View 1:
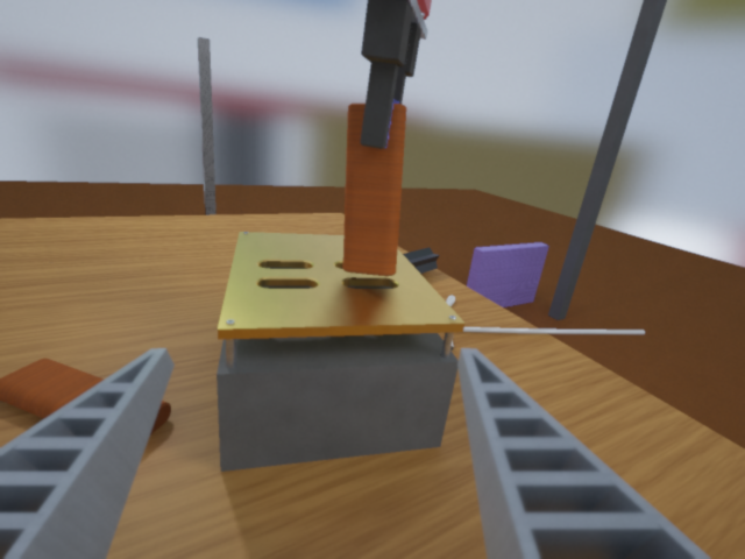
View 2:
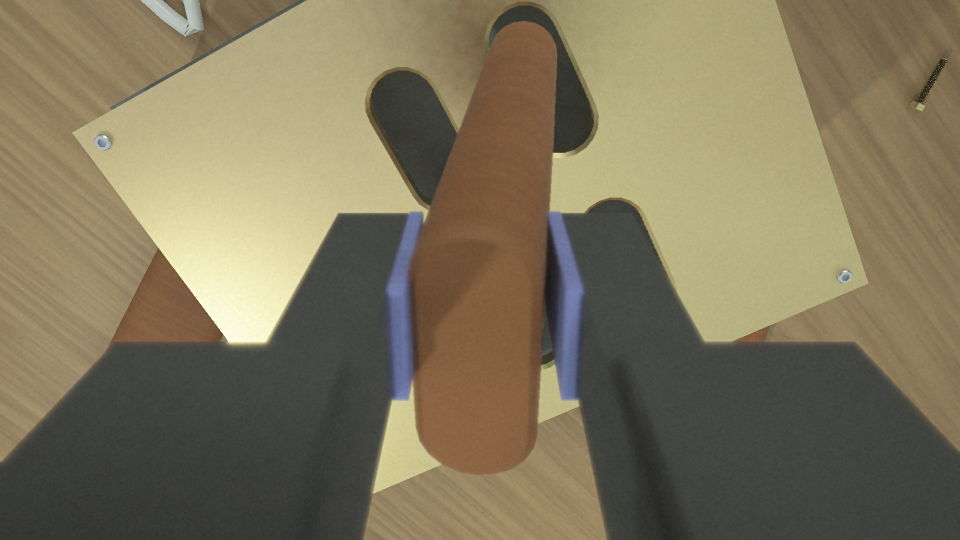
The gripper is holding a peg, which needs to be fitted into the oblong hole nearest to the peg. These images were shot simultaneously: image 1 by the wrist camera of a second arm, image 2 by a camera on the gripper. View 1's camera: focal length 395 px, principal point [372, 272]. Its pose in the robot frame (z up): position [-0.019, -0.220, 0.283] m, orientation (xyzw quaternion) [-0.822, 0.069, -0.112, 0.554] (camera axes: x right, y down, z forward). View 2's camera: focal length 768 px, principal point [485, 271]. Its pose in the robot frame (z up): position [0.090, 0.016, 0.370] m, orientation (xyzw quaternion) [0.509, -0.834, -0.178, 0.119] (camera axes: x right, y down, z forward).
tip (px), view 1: [369, 272]
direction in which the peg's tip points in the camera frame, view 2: [0.10, -0.49, 0.86]
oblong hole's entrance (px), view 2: [542, 83]
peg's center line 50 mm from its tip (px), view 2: [507, 181]
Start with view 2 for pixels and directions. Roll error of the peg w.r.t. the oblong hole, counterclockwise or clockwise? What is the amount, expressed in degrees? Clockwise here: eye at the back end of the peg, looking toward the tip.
clockwise, 27°
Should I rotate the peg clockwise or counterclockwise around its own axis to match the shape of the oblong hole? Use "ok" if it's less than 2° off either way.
counterclockwise
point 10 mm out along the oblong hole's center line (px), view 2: [546, 91]
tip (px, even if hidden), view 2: [522, 99]
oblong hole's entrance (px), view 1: [370, 282]
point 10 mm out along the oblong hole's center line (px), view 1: [372, 269]
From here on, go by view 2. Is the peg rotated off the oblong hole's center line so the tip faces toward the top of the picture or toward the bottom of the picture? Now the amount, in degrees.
up, 5°
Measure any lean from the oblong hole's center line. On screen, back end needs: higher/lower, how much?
Higher, 5°
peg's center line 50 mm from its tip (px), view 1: [372, 198]
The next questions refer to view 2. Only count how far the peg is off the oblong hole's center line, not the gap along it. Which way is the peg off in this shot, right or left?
It's off to the left.
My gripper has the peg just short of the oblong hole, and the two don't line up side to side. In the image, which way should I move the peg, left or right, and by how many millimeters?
Right, 5.2 mm
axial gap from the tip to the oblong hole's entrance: 5.3 mm
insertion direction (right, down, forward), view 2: [-0.02, -0.42, 0.91]
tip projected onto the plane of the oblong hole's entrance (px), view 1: [368, 279]
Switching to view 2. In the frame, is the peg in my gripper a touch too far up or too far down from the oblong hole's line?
down
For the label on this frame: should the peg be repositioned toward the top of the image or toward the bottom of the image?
Top
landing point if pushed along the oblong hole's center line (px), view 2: [521, 94]
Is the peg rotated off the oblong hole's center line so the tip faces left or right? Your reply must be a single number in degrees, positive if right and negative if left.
7
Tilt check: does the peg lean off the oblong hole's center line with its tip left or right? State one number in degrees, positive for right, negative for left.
7
